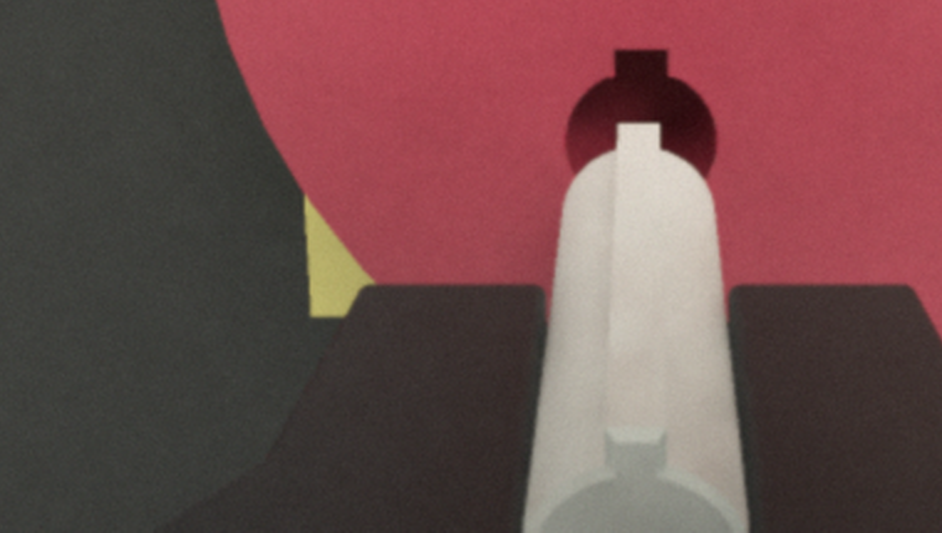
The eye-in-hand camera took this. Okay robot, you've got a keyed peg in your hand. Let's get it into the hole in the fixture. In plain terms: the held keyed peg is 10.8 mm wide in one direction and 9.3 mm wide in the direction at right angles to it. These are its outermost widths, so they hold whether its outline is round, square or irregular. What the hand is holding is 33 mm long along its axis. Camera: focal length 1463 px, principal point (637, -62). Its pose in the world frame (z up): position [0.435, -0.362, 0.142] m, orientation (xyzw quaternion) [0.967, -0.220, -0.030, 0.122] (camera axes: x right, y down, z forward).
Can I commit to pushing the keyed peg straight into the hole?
Yes. It's lined up and straight, so guide it straight in.
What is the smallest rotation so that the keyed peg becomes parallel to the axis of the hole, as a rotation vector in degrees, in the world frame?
[0, 0, 0]
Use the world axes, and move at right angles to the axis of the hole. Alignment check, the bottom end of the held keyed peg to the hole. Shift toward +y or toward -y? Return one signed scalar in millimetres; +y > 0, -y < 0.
0
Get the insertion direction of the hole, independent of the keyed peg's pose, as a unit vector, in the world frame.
[0.00, 0.00, -1.00]
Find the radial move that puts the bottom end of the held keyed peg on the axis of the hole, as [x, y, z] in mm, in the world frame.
[0.0, -0.4, 0.0]
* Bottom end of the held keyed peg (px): (638, 215)
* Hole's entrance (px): (641, 142)
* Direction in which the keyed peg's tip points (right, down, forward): [0.00, -0.25, 0.97]
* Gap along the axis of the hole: 13 mm
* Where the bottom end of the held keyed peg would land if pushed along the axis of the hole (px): (639, 137)
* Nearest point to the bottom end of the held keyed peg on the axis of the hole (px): (640, 220)
